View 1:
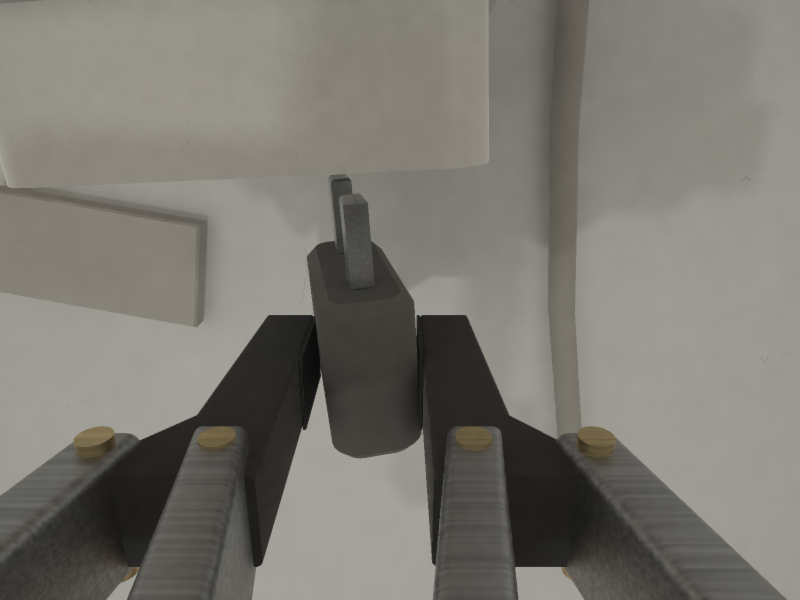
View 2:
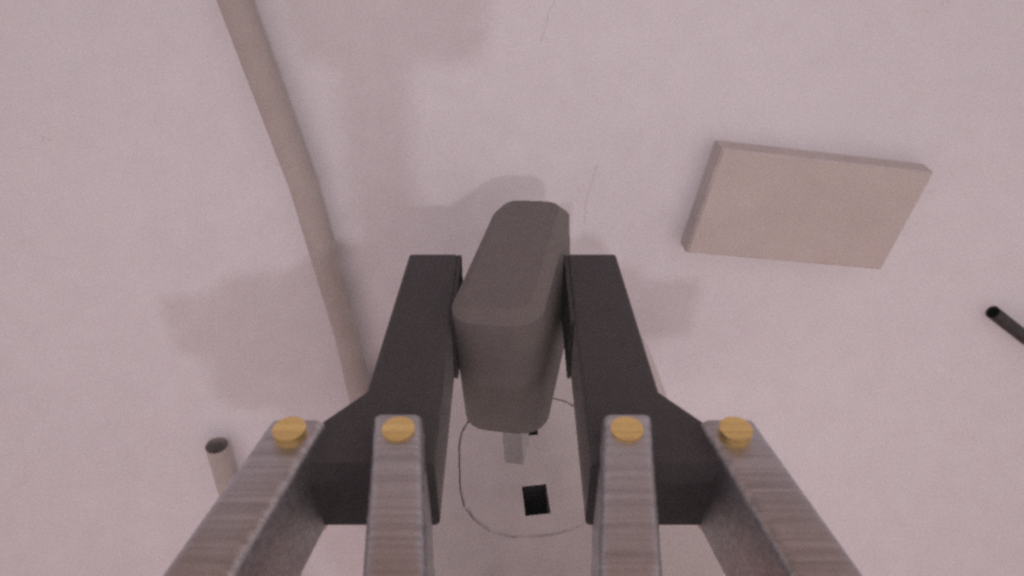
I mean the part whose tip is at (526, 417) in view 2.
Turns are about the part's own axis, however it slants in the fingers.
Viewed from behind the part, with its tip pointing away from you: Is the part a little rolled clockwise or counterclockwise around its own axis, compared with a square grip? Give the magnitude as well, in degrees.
Clockwise, 11°
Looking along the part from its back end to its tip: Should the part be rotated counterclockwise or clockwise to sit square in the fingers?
Counterclockwise
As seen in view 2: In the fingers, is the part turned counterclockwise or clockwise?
Clockwise
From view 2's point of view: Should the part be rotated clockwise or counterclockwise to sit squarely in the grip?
Counterclockwise
